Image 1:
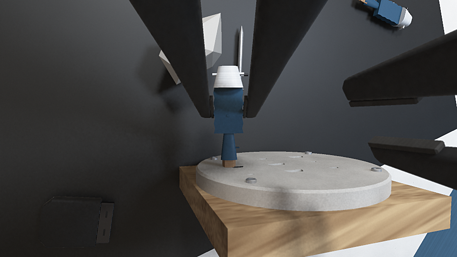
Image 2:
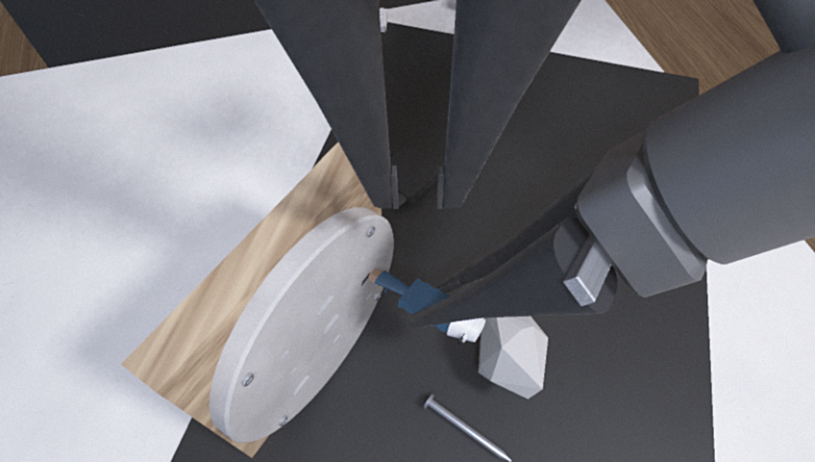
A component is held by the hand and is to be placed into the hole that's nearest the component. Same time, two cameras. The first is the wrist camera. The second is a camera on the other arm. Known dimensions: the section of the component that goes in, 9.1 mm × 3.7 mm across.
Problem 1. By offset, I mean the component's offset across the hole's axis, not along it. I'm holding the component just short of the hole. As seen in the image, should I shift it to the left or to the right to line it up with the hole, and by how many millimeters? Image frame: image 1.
To the right, 5.8 mm

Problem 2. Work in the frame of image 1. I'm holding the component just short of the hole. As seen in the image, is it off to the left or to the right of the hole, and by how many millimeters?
To the left, 5.8 mm

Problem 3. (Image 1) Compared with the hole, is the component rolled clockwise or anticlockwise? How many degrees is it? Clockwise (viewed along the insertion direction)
clockwise, 19 degrees

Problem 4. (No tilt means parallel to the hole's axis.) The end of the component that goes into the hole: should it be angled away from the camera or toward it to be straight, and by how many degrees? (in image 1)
Toward the camera, 3°

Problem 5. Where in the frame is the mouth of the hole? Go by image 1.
(237, 167)

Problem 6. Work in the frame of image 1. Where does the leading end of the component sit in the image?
(229, 166)

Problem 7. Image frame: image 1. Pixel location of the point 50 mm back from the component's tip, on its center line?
(228, 92)

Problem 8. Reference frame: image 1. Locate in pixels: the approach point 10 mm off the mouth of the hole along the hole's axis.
(237, 152)

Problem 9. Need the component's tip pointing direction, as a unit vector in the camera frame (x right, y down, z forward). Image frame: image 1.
[0.01, 0.99, 0.11]

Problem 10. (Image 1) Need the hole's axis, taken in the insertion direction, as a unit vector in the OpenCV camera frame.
[0.00, 1.00, 0.06]

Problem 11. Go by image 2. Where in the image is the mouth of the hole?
(366, 278)

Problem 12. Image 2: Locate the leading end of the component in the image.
(372, 272)

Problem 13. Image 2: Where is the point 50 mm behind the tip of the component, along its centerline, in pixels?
(451, 315)

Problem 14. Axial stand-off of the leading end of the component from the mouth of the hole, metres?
0.0002 m

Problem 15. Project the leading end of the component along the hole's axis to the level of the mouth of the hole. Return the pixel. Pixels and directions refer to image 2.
(372, 272)

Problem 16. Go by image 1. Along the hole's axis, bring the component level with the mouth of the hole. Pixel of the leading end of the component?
(229, 167)
